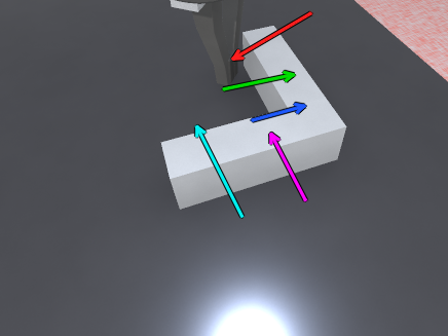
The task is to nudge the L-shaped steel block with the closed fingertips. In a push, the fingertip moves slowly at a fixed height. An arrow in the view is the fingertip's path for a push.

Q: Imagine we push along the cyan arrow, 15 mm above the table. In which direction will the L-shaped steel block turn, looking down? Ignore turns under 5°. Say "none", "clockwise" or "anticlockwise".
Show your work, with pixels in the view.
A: The push goes from [242, 216] to [196, 126].
In the view, it goes mostly up.
The center of mass is at [267, 115].
The push's line passes left of the center of mass.
Pushing up, left of the center of mass, turns it clockwise.
Answer: clockwise
